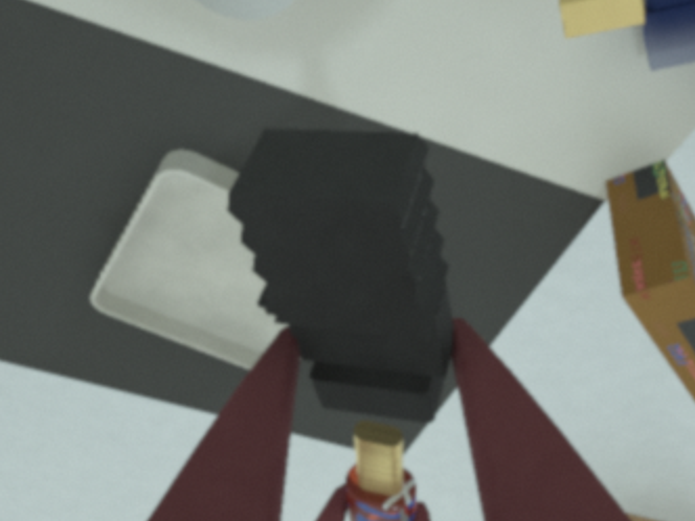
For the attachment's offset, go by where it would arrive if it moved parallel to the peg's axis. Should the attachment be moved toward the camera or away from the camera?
toward the camera

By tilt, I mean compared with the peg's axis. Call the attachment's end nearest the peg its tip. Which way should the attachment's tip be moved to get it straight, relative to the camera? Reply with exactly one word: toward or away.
away

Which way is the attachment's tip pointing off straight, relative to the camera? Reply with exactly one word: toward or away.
toward

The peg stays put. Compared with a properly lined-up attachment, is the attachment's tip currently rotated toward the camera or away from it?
The tip is rotated 2° toward the camera.

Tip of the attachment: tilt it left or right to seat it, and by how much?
Left by 8°

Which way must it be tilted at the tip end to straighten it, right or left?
left

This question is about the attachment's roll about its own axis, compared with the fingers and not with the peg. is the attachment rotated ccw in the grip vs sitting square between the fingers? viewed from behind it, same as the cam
no

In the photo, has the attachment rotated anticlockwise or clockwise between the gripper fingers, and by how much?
It has rotated 17° clockwise between the fingers.

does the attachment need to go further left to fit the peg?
yes

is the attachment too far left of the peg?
no
